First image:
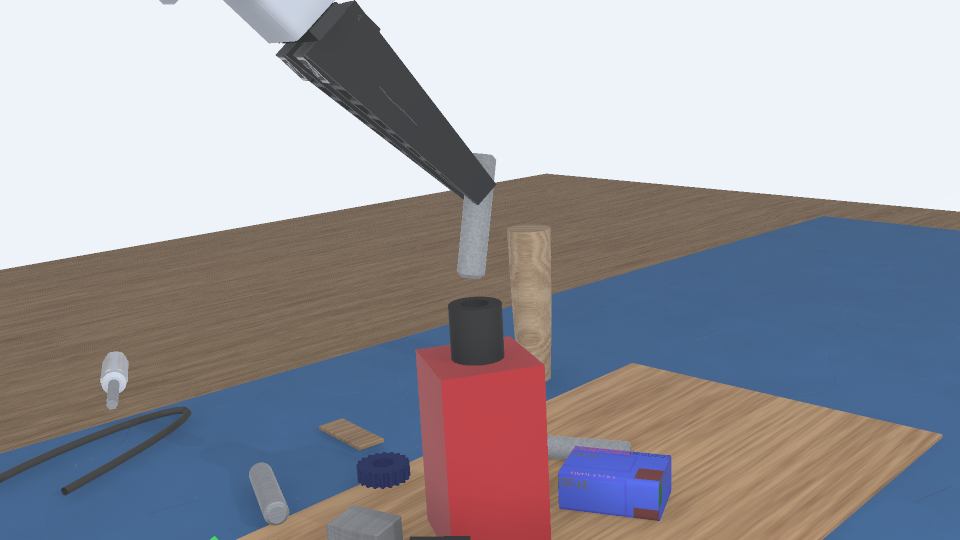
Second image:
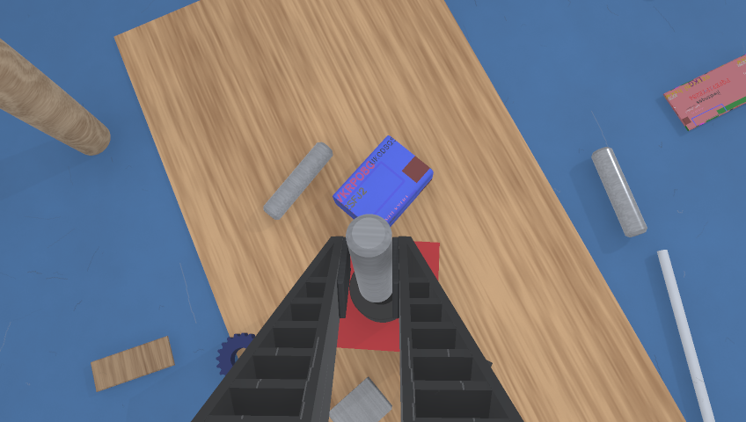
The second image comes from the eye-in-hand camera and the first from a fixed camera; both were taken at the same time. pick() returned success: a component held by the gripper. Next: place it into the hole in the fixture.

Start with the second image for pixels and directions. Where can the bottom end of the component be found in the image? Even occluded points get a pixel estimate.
(376,286)
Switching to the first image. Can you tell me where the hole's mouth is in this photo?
(474,303)
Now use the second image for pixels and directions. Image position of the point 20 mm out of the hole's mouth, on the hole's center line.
(379,282)
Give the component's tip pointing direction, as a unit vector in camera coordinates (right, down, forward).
[0.05, 0.39, 0.92]
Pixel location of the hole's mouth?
(380,287)
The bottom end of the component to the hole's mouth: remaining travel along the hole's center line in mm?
13.4 mm
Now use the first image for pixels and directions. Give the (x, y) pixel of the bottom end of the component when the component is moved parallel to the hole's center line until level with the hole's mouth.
(472,302)
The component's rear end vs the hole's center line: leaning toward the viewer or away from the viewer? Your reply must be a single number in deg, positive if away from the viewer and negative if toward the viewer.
3
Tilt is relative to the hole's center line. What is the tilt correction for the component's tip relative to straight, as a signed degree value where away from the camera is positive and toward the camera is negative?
+3°
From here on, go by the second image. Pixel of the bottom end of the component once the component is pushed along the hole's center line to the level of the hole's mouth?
(377,289)
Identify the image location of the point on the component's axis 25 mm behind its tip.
(373,268)
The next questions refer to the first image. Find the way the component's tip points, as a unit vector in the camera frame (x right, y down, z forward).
[-0.10, 0.98, 0.17]
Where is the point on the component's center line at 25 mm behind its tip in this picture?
(475,226)
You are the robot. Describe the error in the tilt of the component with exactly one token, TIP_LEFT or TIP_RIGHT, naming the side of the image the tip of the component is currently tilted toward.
TIP_LEFT
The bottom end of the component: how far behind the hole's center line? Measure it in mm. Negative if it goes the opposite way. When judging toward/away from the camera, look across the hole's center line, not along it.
1.0
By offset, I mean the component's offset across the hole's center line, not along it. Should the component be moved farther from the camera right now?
No
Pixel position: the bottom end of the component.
(470,276)
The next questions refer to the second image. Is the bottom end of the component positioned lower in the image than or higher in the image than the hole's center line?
lower
